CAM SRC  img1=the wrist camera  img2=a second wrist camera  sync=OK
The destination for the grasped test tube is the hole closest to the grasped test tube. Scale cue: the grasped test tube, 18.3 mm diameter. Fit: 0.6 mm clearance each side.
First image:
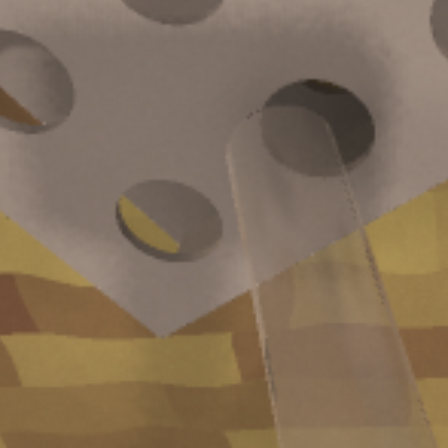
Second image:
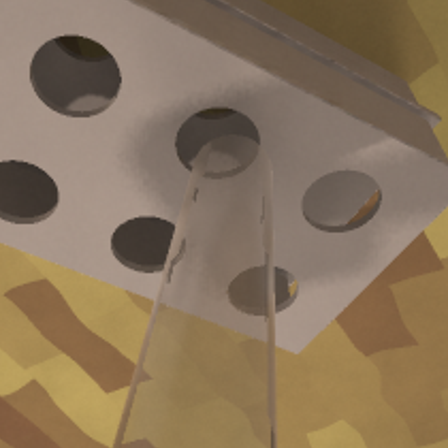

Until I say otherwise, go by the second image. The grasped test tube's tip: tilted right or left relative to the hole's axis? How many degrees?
5° right
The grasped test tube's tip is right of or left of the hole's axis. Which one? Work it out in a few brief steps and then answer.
Tip at [232, 171], hole at [217, 144]
Gap along the axis ≈ 4.0 mm
Pushed straight in, it lands at [231, 161]
Its miss has a component of 12.5 px right
Scale that way ≈ 4.3 px/mm
Offset = 12.5 / 4.3 = 2.9 mm
=> right
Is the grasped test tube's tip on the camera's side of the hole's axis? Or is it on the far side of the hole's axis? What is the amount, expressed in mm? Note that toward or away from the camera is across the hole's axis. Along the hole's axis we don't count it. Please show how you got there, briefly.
The second image: tip at [232, 171], hole at [217, 144]
The first image: tip at [281, 148], hole at [317, 130]
Let g be the gap along the axis, d the offset away from the second image's camera, and s the offset to the right in the second image
s ≈ 2.9 mm
In the second image it looks 6.4 mm out along the axis: 0.55 g + 0.84 d - 0.01 s = 6.4
In the first image it looks -5.3 mm across the axis (right is positive): -0.99 d - 0.1 s = -5.3
Solving: g = 4.0 mm, d = 5.1 mm
=> 5.1 mm to the far side
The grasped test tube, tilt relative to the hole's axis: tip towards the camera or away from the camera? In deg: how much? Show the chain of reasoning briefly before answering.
If it were straight, the grasped test tube would be seen about 35° from end-on
It's seen about 21° from end-on
Its tail end leans 35 - 21 = 14° towards the camera, so its tip points away from the camera
=> 14° away
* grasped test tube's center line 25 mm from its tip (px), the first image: [305, 242]
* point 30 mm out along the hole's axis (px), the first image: [295, 244]
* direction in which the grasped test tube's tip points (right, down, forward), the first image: [-0.25, -0.66, 0.71]
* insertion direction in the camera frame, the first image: [0.02, -0.68, 0.73]
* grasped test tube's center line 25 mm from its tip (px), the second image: [226, 216]
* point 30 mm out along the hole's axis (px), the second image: [223, 228]
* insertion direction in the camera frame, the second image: [0.00, -0.63, 0.77]
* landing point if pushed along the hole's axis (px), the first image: [284, 135]
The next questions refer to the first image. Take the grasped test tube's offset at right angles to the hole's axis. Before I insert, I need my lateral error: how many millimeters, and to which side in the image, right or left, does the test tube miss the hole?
5.3 mm, left
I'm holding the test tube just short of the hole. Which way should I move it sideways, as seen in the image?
Right.
